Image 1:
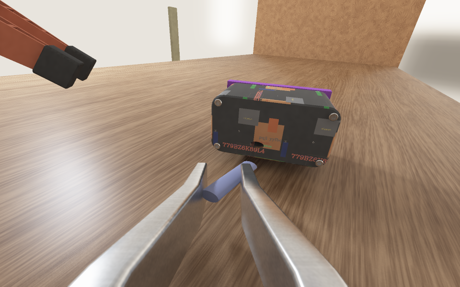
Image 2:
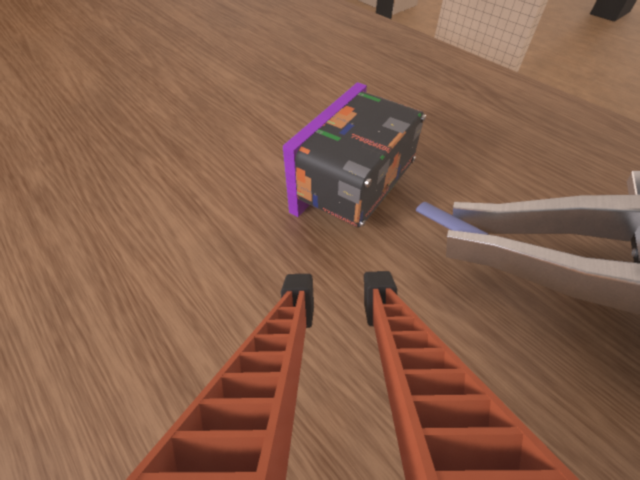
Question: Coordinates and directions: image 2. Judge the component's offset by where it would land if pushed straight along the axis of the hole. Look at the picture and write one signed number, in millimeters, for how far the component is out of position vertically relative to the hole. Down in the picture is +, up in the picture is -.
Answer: +1.4 mm

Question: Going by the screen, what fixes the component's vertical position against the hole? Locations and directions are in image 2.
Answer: Bring it higher

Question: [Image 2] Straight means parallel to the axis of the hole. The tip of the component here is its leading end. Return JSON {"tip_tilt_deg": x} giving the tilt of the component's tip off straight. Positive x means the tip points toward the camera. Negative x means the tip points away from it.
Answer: {"tip_tilt_deg": -19}

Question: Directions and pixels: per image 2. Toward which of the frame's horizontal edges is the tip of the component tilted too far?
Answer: Toward the top edge

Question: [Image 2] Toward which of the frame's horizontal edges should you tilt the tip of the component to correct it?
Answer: Toward the bottom edge

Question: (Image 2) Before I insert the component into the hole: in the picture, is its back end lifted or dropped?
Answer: Dropped
